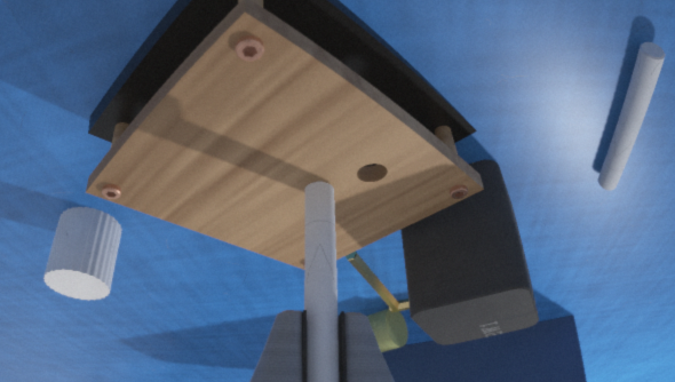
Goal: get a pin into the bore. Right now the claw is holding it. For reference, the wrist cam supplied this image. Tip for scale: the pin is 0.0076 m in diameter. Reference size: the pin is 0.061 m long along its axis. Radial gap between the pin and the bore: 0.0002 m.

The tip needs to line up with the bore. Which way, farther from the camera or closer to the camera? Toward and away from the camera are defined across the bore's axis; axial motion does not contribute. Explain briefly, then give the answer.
Tip at (319, 188), bore at (372, 173)
Gap along the axis ≈ 0.3 mm
Pushed straight in, it lands at (319, 187)
Its miss has a component of 8.1 px farther from the camera
Scale that way ≈ 2.24 px/mm
Offset = 8.1 / 2.24 = 3.6 mm
Answer: closer
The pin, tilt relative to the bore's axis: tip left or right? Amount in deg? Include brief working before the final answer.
Tip at (319, 188)
30 mm back along its center line: (321, 297)
If it were straight, that would be at (328, 297)
The difference has a component of 7.4 px left
At about 4.34 px/mm, that's 7.4 / 4.34 = 1.7 mm
Its tail end leans asin(1.7 / 30) = 3° that way, so its tip points right
Answer: right, 3°
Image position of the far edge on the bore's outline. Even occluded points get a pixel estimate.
(372, 181)
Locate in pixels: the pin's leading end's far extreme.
(320, 195)
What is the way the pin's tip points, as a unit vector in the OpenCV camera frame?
[0.01, -0.91, 0.42]
